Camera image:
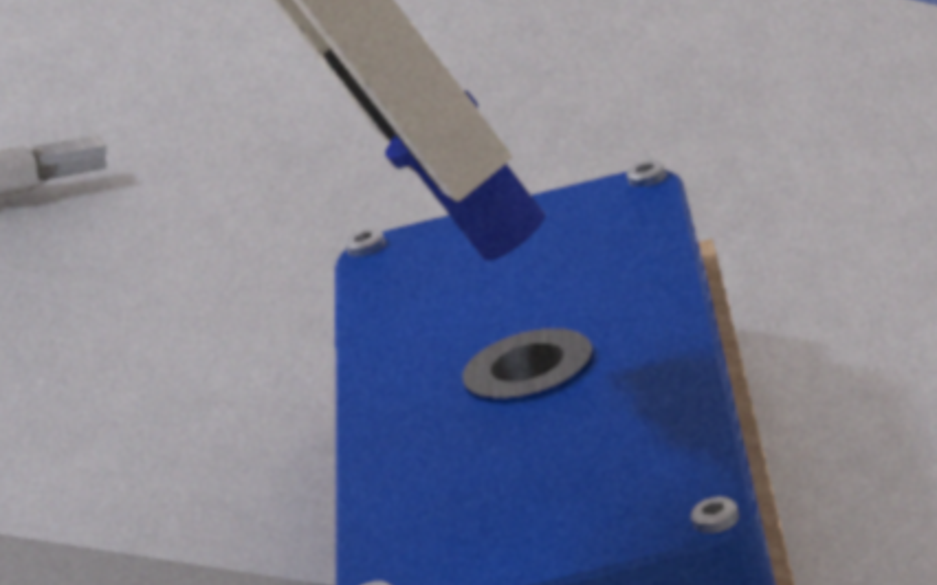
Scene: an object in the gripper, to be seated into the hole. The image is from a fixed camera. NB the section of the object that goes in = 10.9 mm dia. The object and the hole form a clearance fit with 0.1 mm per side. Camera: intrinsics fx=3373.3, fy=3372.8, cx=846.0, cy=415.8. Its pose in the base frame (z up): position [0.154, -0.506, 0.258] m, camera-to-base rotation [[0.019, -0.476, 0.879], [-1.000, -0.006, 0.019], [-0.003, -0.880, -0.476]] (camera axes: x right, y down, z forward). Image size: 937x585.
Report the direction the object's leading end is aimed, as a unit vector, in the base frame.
[-0.01, -0.55, -0.83]
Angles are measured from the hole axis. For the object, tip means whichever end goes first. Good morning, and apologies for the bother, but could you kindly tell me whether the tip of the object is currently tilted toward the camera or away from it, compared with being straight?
Toward
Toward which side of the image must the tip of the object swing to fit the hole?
Left
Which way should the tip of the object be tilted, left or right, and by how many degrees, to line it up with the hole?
Left, 21.0 degrees
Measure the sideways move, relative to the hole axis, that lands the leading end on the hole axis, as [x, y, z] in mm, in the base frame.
[7.3, 4.9, -0.8]
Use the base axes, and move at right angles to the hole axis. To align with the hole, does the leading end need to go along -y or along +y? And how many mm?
+y, 4.9 mm
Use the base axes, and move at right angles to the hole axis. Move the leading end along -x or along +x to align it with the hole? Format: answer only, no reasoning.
+x
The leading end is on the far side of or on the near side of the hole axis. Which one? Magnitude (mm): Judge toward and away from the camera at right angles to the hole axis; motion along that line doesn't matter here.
Near side, 8.3 mm
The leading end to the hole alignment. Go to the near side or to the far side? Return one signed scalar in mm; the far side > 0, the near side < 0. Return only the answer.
+8.3
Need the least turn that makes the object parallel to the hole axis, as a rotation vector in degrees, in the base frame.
[22, -2, 1]
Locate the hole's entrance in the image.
(527, 362)
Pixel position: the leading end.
(514, 236)
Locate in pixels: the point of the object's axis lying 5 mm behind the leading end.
(493, 209)
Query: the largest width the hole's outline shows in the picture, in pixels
76 px
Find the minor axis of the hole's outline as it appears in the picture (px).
34 px
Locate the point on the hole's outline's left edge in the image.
(490, 372)
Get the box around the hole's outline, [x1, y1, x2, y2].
[490, 342, 563, 381]
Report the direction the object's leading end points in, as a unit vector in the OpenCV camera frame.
[0.55, 0.74, 0.38]
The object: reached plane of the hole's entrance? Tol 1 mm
No
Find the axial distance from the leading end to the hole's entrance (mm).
24.1 mm
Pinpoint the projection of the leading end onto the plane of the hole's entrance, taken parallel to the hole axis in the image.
(555, 380)
